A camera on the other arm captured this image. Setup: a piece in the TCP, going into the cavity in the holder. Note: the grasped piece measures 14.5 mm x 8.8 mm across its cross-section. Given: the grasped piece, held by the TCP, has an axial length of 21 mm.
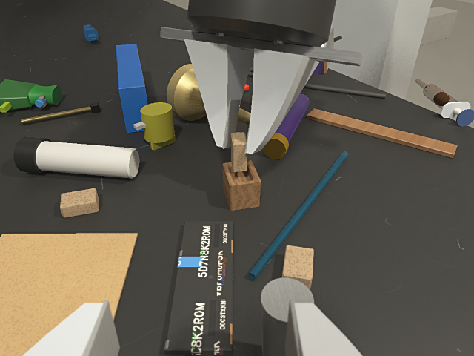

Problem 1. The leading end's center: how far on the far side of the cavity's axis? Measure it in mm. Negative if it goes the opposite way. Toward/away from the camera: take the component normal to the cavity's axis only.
5.6
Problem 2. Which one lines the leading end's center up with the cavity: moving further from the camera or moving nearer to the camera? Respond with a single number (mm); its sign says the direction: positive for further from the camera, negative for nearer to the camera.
-5.6
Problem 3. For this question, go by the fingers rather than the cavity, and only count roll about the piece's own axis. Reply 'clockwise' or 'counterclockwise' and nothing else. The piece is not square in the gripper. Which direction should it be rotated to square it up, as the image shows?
clockwise
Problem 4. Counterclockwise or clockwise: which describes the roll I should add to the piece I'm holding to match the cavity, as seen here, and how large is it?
Counterclockwise, 6.5°.
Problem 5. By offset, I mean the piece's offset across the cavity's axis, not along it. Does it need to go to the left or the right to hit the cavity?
right
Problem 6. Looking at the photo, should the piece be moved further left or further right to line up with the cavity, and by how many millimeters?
Further right, 1.4 mm
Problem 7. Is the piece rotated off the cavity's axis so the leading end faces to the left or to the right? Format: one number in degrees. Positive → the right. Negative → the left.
0.0
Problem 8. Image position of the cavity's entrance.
[241, 172]
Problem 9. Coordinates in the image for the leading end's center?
[238, 166]
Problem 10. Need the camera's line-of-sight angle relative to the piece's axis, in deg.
56.0°
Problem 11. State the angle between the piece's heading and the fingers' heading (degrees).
21.9°
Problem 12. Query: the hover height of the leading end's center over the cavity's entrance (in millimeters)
0.7 mm
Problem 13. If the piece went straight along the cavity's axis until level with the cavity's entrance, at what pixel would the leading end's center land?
[238, 167]
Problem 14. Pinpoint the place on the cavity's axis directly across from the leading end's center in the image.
[241, 171]
